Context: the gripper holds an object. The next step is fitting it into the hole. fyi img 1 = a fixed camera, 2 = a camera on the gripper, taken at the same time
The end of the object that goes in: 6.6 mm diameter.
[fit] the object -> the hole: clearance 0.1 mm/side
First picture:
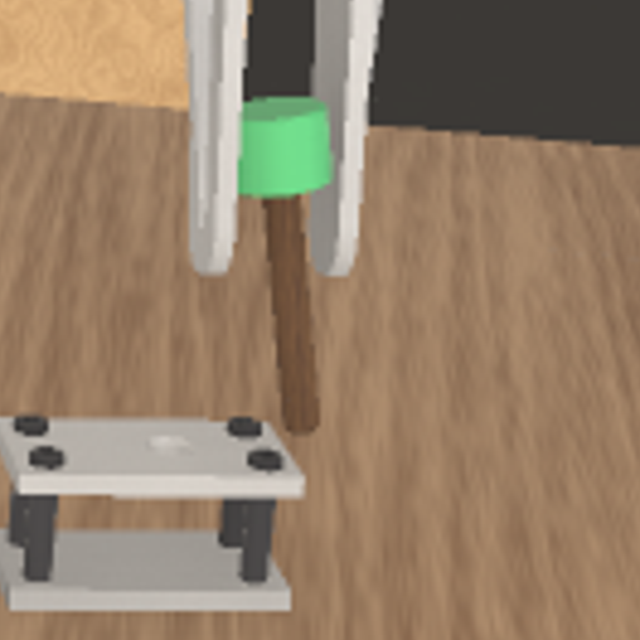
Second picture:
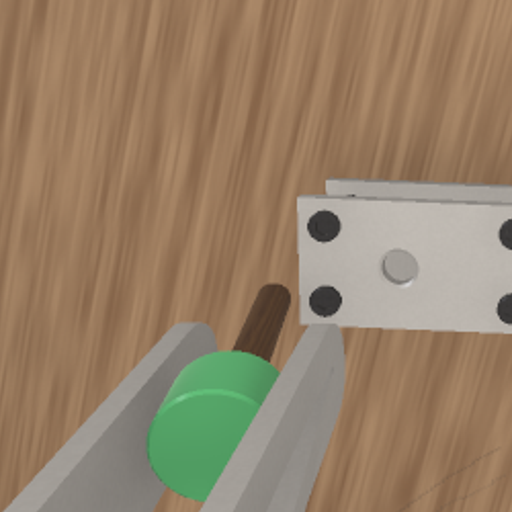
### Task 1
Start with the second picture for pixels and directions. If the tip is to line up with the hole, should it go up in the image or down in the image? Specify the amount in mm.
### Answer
6 mm up
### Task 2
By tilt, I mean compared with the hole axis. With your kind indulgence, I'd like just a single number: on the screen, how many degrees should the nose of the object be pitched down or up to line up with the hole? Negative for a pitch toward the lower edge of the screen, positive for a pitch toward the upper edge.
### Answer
-5°
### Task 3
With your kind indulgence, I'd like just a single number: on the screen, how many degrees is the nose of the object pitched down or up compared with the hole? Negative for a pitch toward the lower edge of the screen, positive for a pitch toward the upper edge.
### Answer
+5°
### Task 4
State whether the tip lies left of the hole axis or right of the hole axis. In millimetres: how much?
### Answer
25 mm left
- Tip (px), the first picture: (302, 430)
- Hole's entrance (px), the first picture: (171, 446)
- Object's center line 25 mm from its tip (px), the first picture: (290, 294)
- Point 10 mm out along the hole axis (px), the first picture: (176, 391)
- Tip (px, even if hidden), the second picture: (274, 296)
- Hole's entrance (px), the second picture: (398, 268)
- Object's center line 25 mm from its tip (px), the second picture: (254, 348)
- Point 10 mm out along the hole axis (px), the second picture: (388, 282)
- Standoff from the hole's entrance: 1 mm
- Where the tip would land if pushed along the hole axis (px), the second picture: (275, 295)
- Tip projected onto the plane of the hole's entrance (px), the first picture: (302, 433)
